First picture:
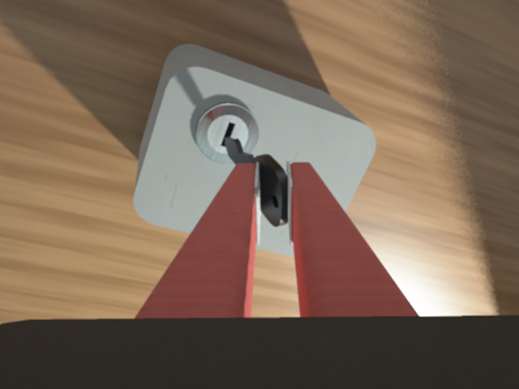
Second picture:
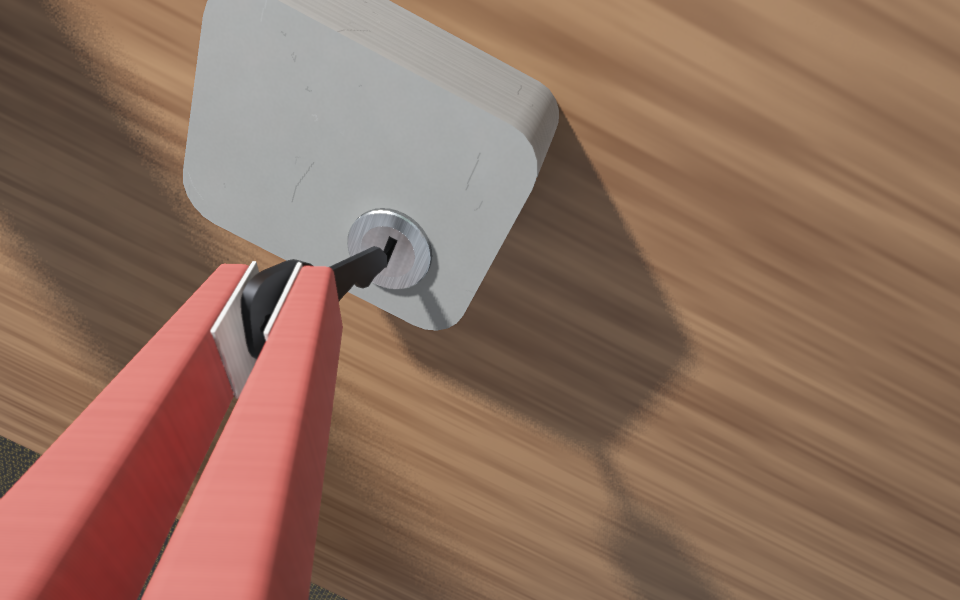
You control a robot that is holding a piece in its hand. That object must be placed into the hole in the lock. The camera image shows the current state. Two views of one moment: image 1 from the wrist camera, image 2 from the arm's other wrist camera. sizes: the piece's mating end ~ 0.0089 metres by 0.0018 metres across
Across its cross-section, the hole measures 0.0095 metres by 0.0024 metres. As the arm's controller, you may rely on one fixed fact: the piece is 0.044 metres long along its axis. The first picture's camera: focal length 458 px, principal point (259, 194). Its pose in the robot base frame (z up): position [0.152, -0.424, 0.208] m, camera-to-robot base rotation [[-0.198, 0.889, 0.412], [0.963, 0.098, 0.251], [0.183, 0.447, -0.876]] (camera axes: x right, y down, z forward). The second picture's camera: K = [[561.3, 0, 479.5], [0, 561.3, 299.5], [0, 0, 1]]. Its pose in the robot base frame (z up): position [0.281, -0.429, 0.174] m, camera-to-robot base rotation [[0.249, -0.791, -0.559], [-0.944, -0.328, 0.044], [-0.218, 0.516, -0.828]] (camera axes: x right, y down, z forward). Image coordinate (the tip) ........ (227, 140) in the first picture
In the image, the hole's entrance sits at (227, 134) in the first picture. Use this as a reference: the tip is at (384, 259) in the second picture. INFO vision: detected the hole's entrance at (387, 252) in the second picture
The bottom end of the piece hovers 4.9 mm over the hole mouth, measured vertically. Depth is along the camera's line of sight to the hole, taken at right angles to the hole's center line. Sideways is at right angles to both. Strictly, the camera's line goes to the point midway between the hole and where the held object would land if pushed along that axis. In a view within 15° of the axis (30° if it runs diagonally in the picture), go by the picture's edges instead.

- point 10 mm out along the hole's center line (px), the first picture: (231, 144)
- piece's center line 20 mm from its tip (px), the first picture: (250, 167)
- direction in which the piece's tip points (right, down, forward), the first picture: [-0.42, -0.51, 0.75]
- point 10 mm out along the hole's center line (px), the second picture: (373, 270)
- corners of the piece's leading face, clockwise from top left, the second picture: (381, 254), (387, 255), (387, 265), (381, 263)
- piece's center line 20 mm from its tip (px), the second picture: (331, 286)
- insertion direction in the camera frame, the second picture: [0.22, -0.52, 0.83]
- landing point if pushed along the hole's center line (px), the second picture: (390, 251)
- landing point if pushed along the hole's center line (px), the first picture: (225, 136)
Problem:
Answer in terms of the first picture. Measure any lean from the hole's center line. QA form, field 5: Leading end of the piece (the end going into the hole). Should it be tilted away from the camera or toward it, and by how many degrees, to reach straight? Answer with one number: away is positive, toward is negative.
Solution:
11°
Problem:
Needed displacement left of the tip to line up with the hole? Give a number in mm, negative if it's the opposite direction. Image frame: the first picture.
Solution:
-1
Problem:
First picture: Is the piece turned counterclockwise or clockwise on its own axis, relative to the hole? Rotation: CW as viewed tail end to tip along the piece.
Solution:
counterclockwise
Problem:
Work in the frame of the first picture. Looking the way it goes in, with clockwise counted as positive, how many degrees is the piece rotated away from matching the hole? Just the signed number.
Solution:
-22
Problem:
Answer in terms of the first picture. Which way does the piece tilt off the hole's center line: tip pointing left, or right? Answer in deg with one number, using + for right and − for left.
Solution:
-12
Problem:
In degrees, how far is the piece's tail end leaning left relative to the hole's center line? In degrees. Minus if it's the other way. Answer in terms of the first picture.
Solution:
-12
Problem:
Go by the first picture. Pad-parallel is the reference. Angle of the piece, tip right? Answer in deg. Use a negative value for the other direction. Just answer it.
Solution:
-26
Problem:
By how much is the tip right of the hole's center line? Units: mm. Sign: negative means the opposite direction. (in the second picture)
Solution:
0
